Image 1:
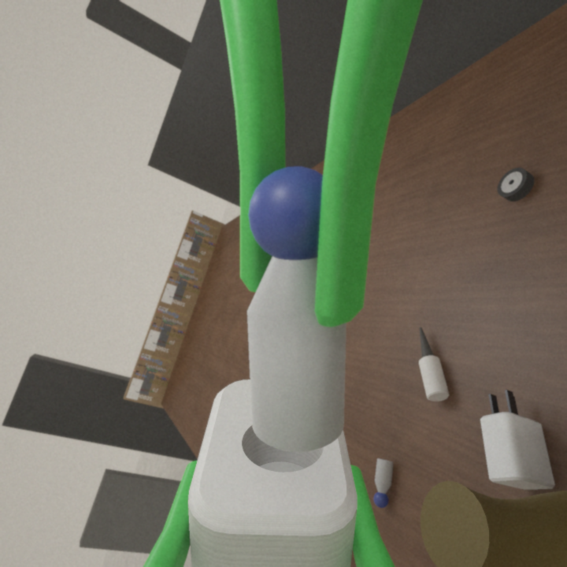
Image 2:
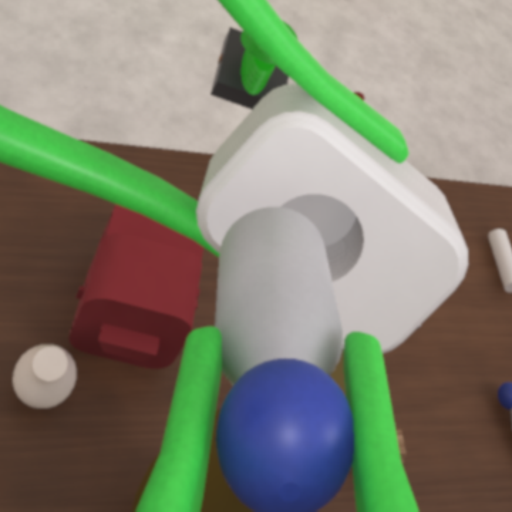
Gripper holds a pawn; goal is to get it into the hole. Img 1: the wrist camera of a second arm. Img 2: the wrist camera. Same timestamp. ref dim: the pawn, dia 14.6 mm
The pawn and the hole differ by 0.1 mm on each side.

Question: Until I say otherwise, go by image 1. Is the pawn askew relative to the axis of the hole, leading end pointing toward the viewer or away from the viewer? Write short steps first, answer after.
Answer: Leading end at (297, 424)
30 mm back along its center line: (296, 238)
If it were straight, that would be at (307, 240)
The difference has a component of 2.1 px away from the viewer
At about 1.5 px/mm, that's 2.1 / 1.5 = 1.4 mm
Its tail end leans asin(1.4 / 30) = 3° that way, so its leading end points toward the viewer
So: Toward
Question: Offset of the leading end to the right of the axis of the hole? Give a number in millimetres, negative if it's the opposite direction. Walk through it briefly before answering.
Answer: Leading end at (297, 424), hole at (282, 441)
Gap along the axis ≈ 8.5 mm
Pushed straight in, it lands at (295, 466)
Its miss has a component of 13.8 px to the right
Scale that way ≈ 5.74 px/mm
Offset = 13.8 / 5.74 = 2.4 mm
So: 2.4
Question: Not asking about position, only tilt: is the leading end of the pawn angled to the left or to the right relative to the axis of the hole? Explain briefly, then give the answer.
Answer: Leading end at (297, 424)
30 mm back along its center line: (296, 238)
If it were straight, that would be at (307, 240)
The difference has a component of 11.3 px to the left
At about 7.17 px/mm, that's 11.3 / 7.17 = 1.6 mm
Its tail end leans asin(1.6 / 30) = 3° that way, so its leading end points to the right
So: Right
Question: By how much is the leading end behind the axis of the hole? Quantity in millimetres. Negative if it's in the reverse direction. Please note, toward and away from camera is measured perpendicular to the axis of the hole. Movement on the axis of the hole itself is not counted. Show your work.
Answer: Image 1: leading end at (297, 424), hole at (282, 441)
Image 2: leading end at (272, 254), hole at (314, 240)
Let g be the gap along the axis, d the offset away from image 1's camera, and s the offset to the right in image 1
s ≈ 2.4 mm
In image 1 it looks 2.7 mm out along the axis: 0.77 g + 0.63 d - 0.01 s = 2.7
In image 2 it looks -5.9 mm across the axis (right is positive): 0.7 d - 0.72 s = -5.9
Solving: g = 8.4 mm, d = -6.0 mm
So: -6.0
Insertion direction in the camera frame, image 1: [-0.03, 0.95, 0.31]
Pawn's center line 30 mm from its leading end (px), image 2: (283, 410)
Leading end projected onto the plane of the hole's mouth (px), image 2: (274, 225)
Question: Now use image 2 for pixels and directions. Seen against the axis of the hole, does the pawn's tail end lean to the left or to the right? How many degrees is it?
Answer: Right, 4 degrees
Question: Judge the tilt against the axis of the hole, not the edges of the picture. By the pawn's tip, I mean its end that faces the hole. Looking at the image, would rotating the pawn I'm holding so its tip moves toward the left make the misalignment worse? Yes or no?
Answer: Yes
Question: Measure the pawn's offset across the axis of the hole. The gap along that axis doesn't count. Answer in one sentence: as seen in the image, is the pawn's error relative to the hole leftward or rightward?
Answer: Its error is leftward.
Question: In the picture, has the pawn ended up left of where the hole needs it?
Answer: Yes
